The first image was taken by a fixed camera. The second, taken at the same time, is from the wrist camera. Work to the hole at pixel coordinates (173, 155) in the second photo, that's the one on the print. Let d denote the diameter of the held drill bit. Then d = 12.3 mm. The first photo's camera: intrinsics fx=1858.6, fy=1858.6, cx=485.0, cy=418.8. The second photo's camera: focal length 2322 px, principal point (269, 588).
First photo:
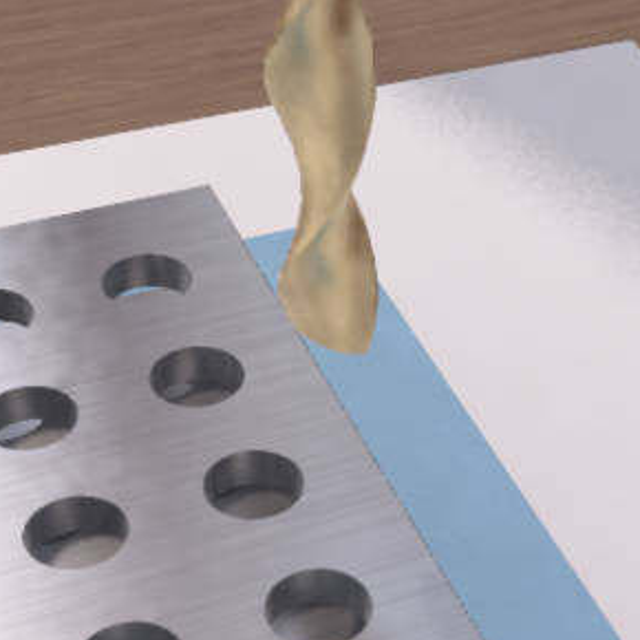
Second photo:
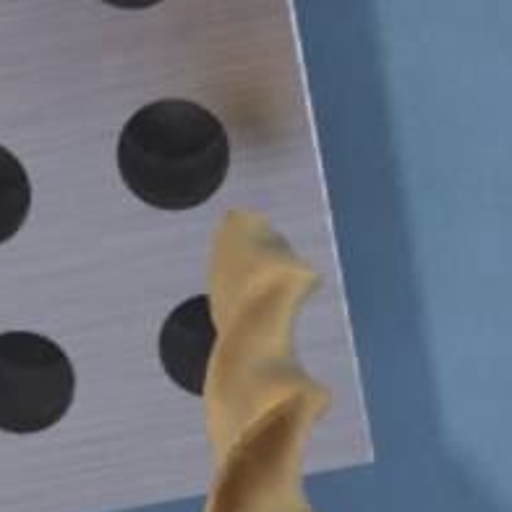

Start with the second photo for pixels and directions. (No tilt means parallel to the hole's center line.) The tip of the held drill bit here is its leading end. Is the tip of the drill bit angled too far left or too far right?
Too far right
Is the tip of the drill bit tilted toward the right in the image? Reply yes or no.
yes
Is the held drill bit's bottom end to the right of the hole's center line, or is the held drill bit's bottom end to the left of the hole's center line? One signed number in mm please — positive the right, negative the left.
+9.8
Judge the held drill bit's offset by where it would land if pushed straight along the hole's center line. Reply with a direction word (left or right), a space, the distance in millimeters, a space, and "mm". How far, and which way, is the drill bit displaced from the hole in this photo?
right 9.8 mm
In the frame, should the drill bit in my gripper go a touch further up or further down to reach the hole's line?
up
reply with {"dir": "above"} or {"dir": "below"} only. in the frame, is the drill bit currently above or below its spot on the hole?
{"dir": "below"}
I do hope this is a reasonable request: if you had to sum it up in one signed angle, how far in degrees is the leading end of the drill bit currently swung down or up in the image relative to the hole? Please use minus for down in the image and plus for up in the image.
+4°
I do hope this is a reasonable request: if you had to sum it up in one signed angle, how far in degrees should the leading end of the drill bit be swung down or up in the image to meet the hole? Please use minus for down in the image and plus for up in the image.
-4°
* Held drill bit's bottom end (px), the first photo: (329, 331)
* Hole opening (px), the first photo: (253, 484)
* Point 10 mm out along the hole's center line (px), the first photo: (251, 428)
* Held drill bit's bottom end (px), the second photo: (264, 252)
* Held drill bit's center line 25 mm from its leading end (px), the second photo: (267, 341)
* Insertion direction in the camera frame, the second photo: [-0.04, -0.42, 0.91]
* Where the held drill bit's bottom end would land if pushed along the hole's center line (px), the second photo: (255, 185)
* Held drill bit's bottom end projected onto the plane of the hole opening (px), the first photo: (330, 493)
